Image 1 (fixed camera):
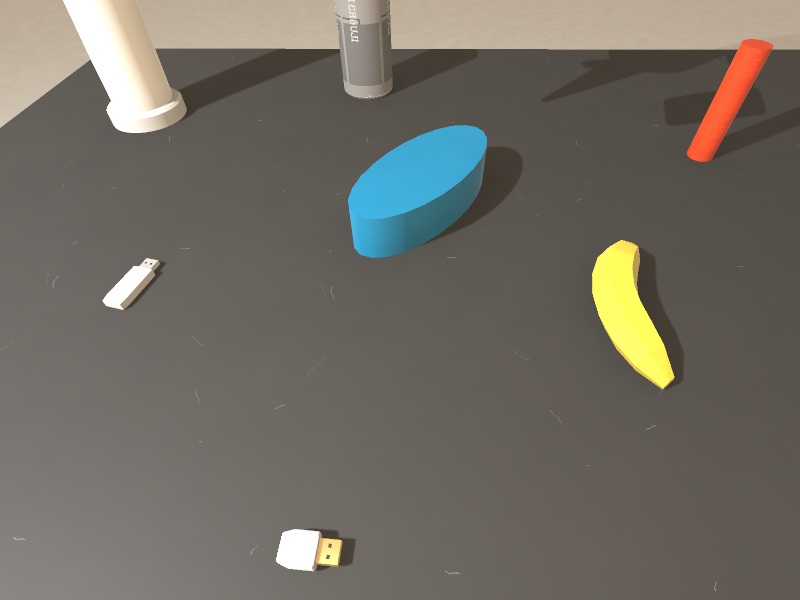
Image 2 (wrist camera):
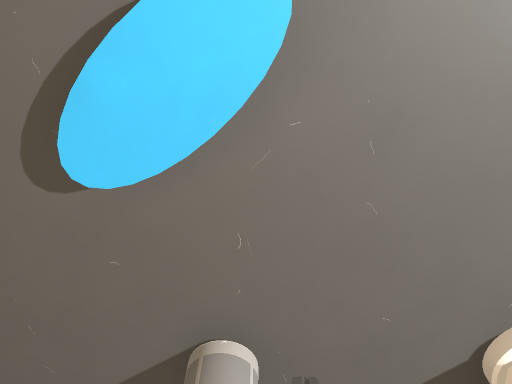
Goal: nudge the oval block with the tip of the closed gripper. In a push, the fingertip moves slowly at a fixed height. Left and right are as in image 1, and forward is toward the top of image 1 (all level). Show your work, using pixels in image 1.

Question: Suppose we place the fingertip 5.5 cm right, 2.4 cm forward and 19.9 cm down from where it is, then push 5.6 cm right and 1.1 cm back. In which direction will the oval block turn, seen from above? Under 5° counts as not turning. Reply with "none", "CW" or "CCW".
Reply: Center of mass: (422, 186)
Path: (400, 163) to (453, 168)
Looking along the push, its line passes 5.9 cm left of the center of mass.
Pushing on the left turns it clockwise.
Answer: CW
